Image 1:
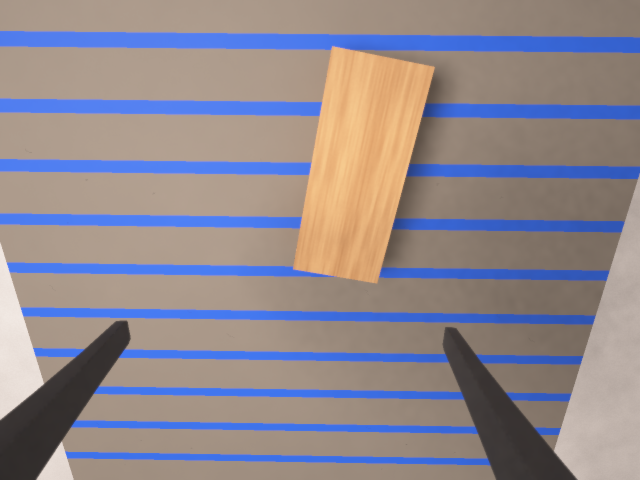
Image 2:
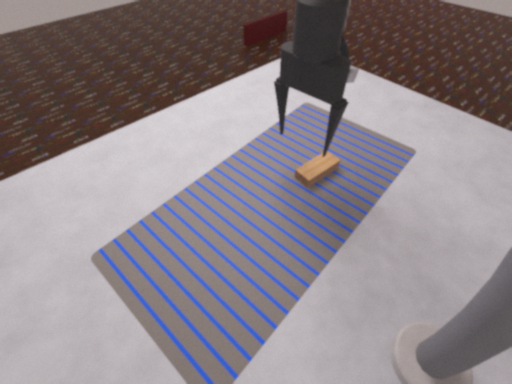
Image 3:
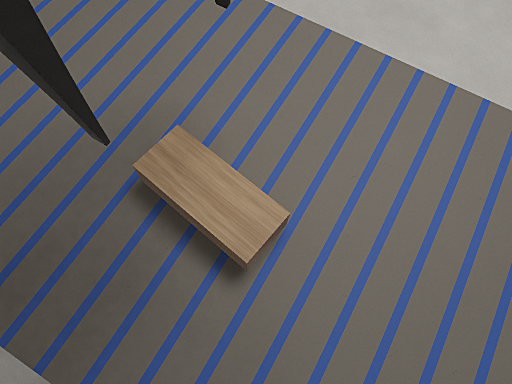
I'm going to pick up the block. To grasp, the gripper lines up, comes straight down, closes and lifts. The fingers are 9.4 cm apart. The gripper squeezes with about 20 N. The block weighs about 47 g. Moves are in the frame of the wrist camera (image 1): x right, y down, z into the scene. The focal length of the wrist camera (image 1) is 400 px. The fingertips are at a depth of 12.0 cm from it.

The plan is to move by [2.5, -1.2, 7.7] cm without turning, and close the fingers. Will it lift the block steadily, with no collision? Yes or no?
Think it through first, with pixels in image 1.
Open fingertips: [254, 269] and [445, 272]
Their height above the table: 0.6 cm
Way in: clear.
The fingers overlap it by 1.6 cm from their tips.
They meet a corner or a slope.
That's too steep for friction to hold.
Answer: No

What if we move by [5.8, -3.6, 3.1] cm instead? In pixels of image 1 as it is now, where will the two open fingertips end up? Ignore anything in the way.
[322, 216] and [572, 221]

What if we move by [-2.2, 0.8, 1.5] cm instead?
[84, 342] and [364, 348]

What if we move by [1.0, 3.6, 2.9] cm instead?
[192, 409] and [446, 414]

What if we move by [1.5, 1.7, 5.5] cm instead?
[223, 340] and [439, 344]

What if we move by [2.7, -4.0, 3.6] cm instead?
[243, 206] and [485, 210]

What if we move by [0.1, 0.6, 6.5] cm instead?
[197, 310] and [402, 314]
